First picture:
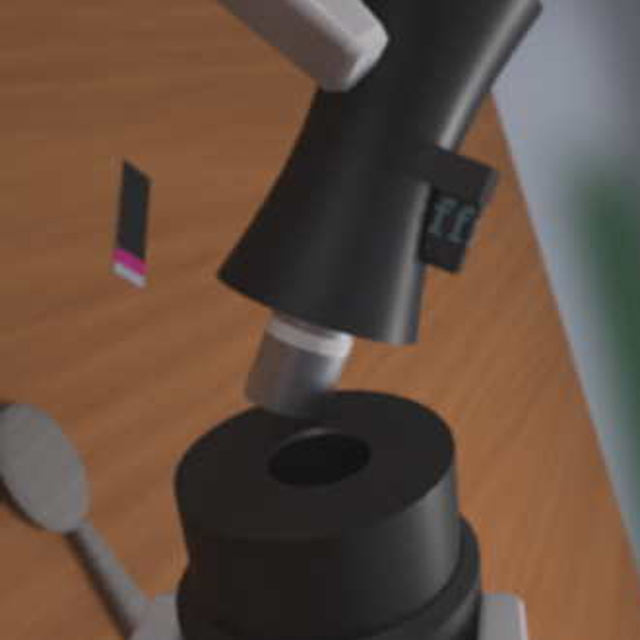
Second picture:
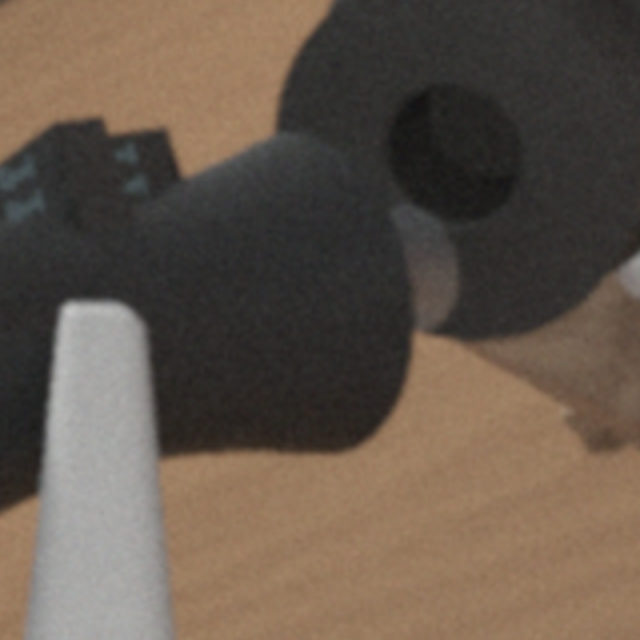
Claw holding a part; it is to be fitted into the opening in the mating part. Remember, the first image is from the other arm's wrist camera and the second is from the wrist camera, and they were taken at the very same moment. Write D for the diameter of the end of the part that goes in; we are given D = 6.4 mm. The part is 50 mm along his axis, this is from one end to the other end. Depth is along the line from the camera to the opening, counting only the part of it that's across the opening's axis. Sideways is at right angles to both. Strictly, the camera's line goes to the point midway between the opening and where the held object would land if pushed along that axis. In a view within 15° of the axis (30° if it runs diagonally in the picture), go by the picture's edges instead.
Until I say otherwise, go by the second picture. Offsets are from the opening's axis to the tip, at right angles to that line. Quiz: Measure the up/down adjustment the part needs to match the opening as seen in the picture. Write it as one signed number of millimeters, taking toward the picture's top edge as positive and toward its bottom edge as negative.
+5.4 mm
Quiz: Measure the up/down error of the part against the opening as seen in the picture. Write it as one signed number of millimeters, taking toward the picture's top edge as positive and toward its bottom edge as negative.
-5.4 mm
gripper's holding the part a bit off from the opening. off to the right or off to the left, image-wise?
to the left
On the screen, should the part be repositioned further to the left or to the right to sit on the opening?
It should be repositioned further to the right.
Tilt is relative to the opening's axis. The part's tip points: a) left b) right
b
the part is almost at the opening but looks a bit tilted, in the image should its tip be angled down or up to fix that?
its tip should be angled up.
